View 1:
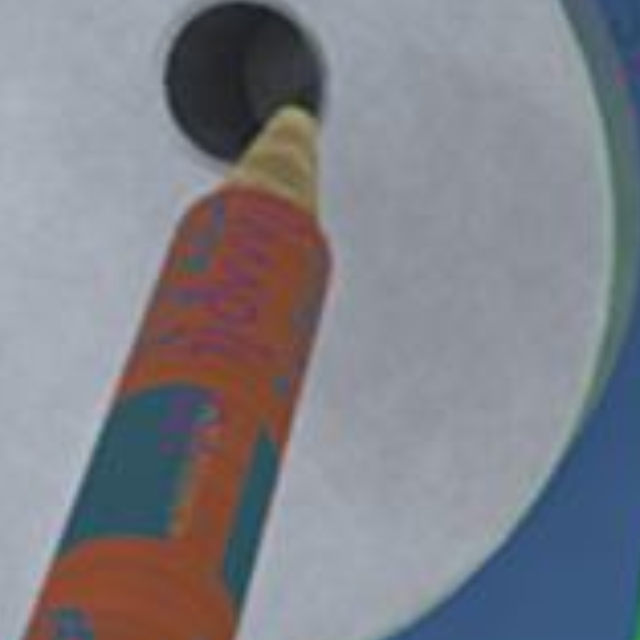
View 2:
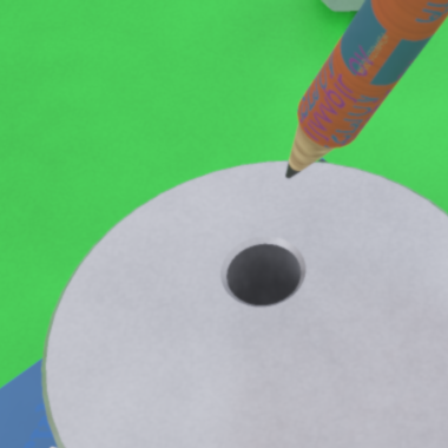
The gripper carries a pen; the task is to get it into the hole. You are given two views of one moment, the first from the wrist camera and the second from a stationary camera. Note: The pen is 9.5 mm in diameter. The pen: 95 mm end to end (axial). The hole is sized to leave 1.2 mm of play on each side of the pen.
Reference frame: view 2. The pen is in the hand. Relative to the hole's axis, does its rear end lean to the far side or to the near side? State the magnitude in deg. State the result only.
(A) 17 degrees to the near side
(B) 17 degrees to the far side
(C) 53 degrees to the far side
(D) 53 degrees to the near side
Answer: A

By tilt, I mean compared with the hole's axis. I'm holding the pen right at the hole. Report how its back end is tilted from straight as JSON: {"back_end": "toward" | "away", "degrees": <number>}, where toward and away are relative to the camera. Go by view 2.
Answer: {"back_end": "toward", "degrees": 17}
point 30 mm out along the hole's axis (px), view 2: [241, 155]
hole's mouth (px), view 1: [239, 84]
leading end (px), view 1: [306, 89]
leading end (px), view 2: [288, 176]
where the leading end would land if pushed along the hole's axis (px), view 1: [354, 84]
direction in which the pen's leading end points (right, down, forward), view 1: [0.05, -0.65, 0.76]
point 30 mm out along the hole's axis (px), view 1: [118, 93]
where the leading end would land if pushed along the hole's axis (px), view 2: [297, 236]

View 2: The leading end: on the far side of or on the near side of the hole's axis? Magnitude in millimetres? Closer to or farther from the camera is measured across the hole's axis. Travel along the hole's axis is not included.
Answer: far side, 5.7 mm

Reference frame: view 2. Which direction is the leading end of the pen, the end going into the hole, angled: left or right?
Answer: left

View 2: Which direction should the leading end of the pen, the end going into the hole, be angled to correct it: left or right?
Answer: right
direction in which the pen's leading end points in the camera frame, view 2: [-0.37, 0.29, 0.88]
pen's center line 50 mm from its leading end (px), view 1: [164, 536]
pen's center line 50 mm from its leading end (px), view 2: [391, 28]
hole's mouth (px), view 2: [263, 271]
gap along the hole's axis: 16.0 mm

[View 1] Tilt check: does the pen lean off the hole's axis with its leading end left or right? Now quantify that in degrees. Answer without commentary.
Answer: left, 2 degrees

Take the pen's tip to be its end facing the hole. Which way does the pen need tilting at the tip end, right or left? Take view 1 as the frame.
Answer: Right
